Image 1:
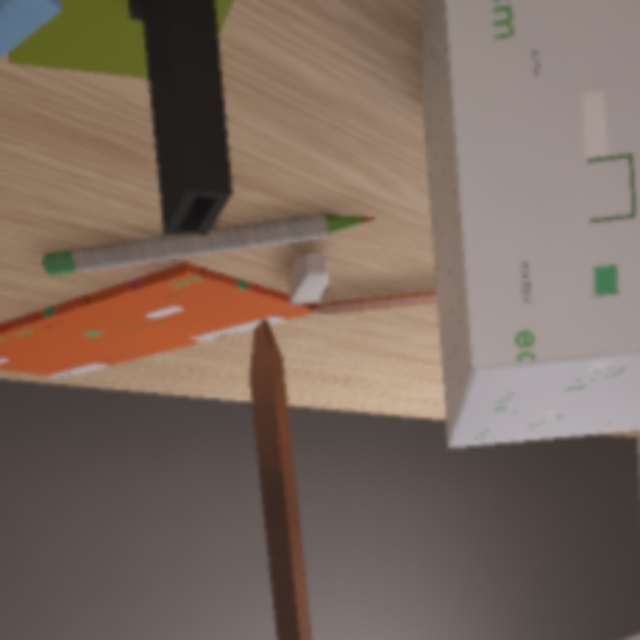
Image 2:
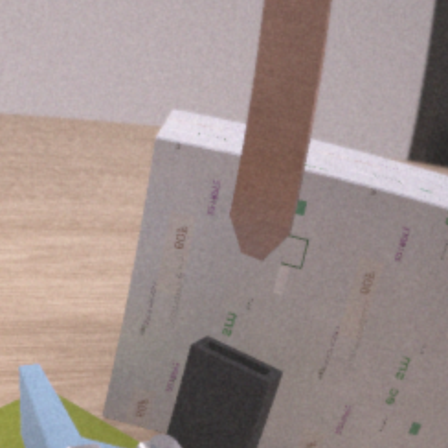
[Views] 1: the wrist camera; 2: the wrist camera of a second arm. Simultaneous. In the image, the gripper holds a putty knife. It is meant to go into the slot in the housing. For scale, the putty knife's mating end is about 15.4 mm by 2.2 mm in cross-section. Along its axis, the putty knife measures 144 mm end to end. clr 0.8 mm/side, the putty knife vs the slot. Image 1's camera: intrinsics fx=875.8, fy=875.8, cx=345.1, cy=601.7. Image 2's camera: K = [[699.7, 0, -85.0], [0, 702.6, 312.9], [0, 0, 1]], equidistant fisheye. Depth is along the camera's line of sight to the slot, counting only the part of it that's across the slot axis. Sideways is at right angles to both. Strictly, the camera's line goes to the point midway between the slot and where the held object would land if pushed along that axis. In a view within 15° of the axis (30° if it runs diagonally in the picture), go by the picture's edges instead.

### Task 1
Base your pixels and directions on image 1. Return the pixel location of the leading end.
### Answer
(260, 323)
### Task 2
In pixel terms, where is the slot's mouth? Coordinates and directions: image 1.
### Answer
(196, 214)
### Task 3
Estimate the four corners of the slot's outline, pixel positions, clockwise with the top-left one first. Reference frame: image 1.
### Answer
(195, 196), (217, 197), (197, 231), (177, 230)
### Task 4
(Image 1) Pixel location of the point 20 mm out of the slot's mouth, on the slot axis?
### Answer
(207, 324)
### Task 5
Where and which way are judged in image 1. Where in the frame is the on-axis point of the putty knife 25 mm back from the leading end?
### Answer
(274, 459)
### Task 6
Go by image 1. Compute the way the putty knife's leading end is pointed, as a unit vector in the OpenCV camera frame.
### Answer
[-0.10, -0.99, -0.07]
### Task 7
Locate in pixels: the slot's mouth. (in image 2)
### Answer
(237, 358)
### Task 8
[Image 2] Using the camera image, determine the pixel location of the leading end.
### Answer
(252, 256)
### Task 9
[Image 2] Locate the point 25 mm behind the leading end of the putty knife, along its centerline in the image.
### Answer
(274, 152)
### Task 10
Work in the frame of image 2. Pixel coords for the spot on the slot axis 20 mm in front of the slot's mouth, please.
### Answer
(258, 278)
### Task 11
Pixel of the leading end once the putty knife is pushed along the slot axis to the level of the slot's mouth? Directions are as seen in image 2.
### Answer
(231, 338)
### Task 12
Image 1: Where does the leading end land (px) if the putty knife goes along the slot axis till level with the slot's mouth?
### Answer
(249, 205)
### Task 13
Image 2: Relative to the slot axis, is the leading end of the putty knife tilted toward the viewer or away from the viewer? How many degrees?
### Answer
1° toward
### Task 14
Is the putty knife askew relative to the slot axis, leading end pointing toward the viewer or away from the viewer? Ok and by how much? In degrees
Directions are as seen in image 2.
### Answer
1° toward
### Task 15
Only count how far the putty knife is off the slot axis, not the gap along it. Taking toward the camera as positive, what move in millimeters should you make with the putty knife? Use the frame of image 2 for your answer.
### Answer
10.2 mm
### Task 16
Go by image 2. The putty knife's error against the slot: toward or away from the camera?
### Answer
Away
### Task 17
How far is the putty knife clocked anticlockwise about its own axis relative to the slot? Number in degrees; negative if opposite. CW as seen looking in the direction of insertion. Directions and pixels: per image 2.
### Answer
0
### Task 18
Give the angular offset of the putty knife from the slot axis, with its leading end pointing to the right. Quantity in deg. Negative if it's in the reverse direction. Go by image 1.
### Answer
-1
